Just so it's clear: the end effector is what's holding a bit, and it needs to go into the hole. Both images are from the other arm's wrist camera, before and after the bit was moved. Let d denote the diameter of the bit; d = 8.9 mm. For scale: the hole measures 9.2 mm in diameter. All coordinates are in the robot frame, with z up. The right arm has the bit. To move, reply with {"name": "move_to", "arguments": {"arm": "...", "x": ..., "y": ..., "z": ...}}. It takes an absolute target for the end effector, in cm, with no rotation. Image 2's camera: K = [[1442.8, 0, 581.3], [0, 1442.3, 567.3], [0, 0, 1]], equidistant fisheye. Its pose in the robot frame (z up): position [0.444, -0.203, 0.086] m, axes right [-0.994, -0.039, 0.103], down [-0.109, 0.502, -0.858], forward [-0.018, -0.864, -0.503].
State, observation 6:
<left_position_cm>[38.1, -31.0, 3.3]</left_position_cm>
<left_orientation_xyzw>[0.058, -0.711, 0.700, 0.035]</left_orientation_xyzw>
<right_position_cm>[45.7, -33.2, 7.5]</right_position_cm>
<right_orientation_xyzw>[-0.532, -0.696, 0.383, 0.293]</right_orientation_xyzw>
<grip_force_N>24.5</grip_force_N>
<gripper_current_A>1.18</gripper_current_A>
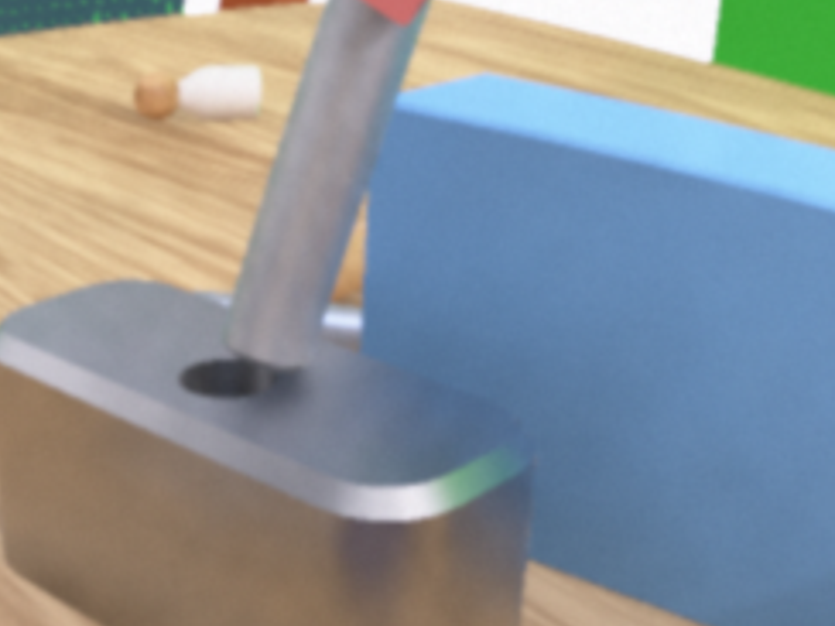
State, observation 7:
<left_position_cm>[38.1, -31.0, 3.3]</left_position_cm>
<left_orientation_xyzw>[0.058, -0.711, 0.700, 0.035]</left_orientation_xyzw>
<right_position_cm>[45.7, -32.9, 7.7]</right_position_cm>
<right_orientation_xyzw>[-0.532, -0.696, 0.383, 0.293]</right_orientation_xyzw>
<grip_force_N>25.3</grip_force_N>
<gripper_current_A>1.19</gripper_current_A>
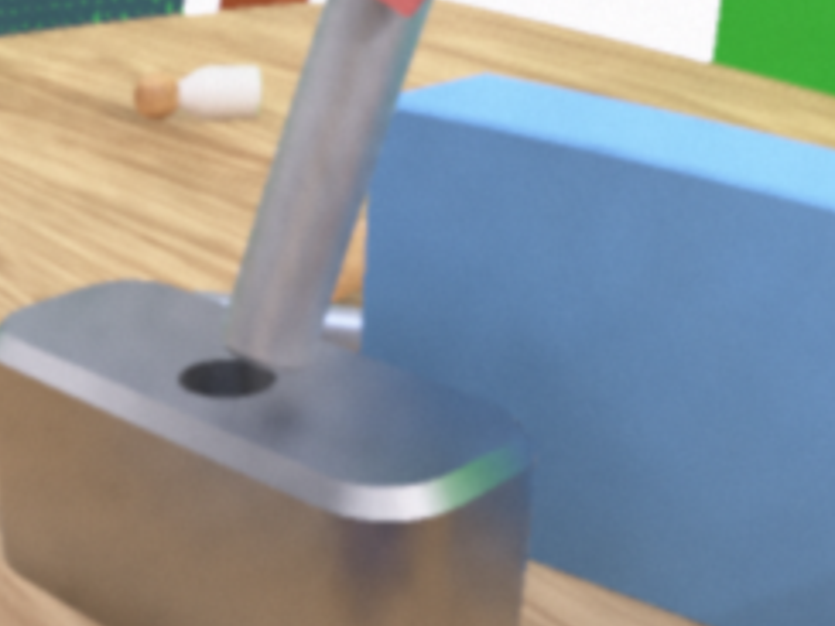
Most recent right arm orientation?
[-0.532, -0.696, 0.383, 0.293]
